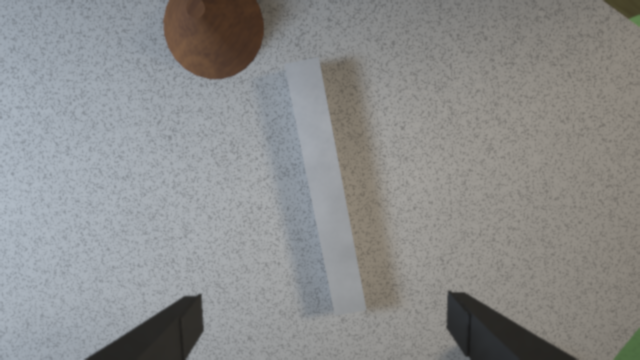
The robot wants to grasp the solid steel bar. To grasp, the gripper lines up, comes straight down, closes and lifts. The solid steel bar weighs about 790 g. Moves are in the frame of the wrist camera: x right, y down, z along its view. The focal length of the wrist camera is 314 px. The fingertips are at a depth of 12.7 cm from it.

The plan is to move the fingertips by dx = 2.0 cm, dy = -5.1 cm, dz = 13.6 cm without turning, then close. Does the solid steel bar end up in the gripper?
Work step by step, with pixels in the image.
Open fingertips: [287, 182] and [405, 181]
Their height above the table: 0.6 cm
Way in: clear.
The fingers overlap it by 1.3 cm from their tips.
Width at the pads: 2.7 cm
Once gripped, the pads press on it head-on.
Weight: about 790 g
Center of mass: [327, 190], 0.7 cm horizontally from the middle of where it's gripped
The pads can hold that.
Answer: Yes.

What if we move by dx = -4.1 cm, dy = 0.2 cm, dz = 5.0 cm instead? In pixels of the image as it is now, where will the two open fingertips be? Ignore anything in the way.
[163, 278] and [337, 276]

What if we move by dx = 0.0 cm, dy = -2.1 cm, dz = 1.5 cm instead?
[215, 252] and [432, 249]
